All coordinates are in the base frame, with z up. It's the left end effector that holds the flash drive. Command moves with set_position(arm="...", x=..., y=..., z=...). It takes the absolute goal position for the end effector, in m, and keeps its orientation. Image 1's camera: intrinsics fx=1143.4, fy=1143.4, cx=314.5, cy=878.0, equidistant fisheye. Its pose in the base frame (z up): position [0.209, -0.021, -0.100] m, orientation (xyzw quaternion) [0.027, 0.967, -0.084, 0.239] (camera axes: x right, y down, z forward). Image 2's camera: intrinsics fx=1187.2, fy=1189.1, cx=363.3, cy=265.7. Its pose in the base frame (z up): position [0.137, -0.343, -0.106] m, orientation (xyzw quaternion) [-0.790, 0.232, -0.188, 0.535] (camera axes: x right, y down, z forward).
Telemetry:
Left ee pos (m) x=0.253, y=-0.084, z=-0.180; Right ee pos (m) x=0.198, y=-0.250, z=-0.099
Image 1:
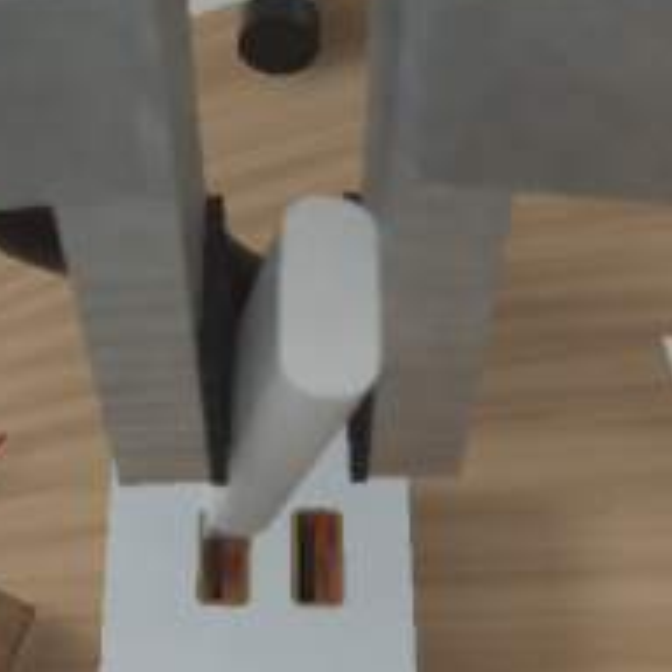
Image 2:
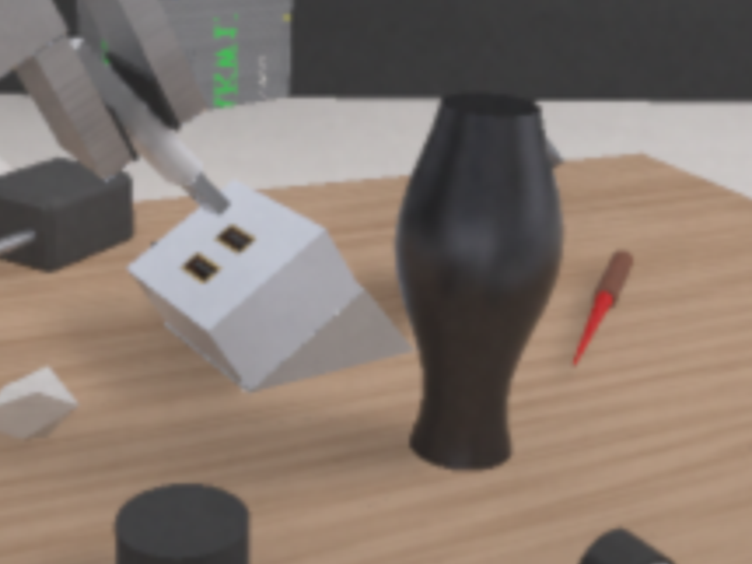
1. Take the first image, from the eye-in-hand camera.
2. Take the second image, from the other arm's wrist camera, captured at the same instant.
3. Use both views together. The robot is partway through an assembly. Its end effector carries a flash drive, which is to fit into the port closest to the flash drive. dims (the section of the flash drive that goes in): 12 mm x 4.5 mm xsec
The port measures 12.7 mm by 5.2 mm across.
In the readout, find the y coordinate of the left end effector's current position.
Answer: -0.084 m
